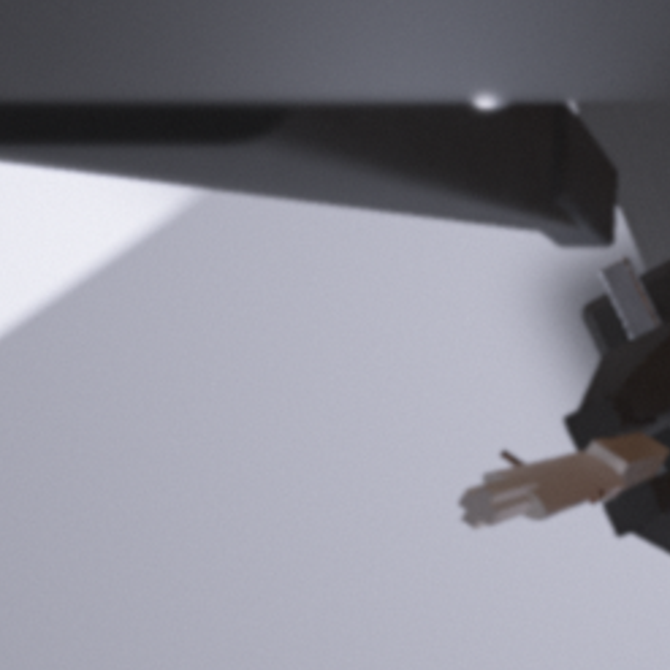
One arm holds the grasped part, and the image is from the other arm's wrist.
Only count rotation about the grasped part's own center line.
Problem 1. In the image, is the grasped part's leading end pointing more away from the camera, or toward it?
Toward
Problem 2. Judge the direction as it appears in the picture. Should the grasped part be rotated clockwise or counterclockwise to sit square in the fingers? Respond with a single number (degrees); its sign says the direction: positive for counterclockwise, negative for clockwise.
-31
